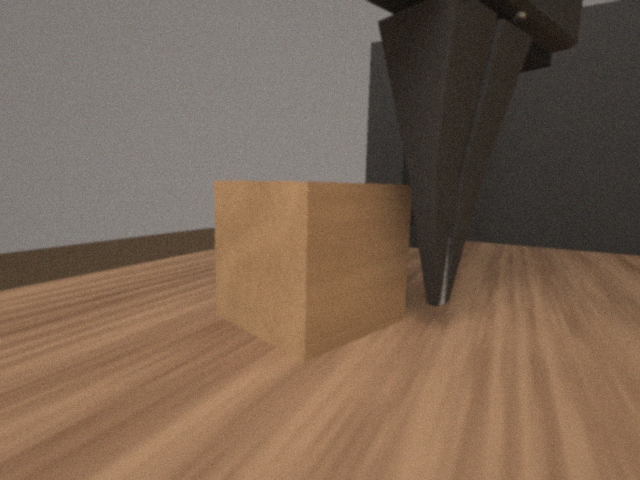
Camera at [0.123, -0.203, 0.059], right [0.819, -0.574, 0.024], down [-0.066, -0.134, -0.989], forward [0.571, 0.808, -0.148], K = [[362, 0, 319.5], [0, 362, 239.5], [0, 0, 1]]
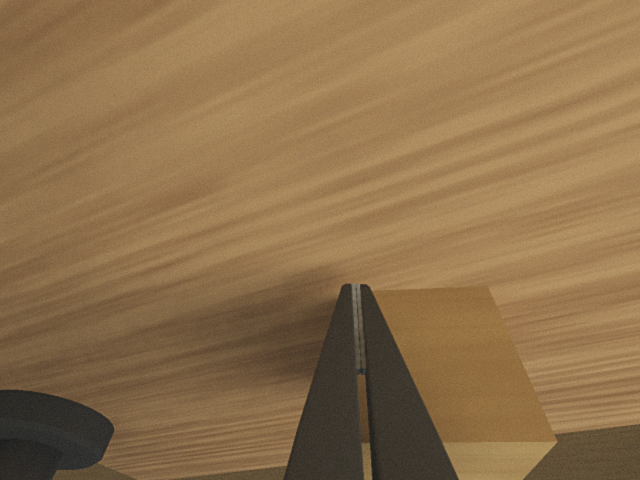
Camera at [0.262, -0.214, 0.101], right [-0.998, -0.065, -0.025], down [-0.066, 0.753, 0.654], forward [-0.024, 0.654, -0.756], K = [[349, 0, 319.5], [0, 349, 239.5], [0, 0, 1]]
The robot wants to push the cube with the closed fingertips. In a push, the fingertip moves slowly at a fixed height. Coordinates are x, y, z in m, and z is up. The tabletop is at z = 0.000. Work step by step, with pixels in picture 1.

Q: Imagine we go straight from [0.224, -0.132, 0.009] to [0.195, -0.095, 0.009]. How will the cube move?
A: Center of mass: [311, 251]
Path: [439, 339] to [308, 321]
Looking along the push, its line passes 0.027 m left of the center of mass.
Pushing on the left turns it clockwise.
Answer: It slides, and turns clockwise by about 15° (seen from above).
